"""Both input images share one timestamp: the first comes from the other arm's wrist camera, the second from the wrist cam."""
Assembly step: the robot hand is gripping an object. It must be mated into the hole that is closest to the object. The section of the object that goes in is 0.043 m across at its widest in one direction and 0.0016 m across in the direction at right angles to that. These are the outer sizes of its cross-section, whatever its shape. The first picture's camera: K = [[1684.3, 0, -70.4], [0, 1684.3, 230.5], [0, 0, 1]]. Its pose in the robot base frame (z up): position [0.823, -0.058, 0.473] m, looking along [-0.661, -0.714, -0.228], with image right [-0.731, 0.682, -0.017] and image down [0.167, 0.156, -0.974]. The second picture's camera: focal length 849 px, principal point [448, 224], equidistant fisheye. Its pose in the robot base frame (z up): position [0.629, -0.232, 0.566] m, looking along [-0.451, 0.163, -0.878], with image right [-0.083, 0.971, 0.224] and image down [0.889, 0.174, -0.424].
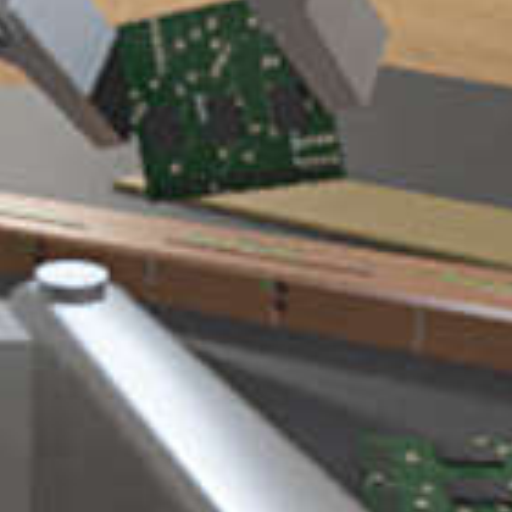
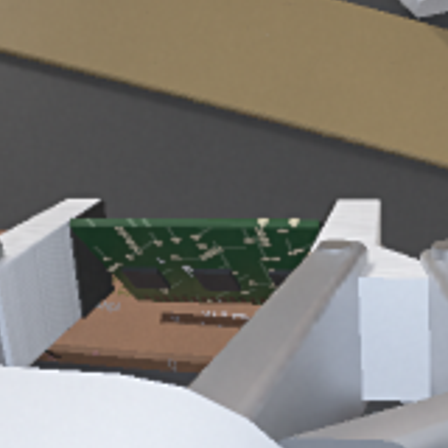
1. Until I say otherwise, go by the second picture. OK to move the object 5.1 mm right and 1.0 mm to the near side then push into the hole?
No. Swing the object's top 14° right, pivoting on its lower end. Twist it 2° counterclockwise, as seen from its top. Then make that move, and slide it straight in.
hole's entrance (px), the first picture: [263, 256]
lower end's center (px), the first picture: [243, 192]
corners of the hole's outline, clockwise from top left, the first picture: [160, 241], [167, 239], [376, 273], [370, 276]
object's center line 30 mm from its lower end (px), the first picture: [214, 33]
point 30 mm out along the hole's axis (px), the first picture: [268, 96]
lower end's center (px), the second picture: [239, 300]
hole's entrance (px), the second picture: [263, 324]
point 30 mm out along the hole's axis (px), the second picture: [267, 271]
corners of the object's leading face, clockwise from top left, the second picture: [140, 294], [345, 299], [344, 306], [139, 301]
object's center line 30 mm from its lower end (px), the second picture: [197, 237]
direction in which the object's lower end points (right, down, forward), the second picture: [0.01, 0.43, 0.90]
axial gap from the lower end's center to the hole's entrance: 11.4 mm
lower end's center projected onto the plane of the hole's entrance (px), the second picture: [239, 319]
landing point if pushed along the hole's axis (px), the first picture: [241, 252]
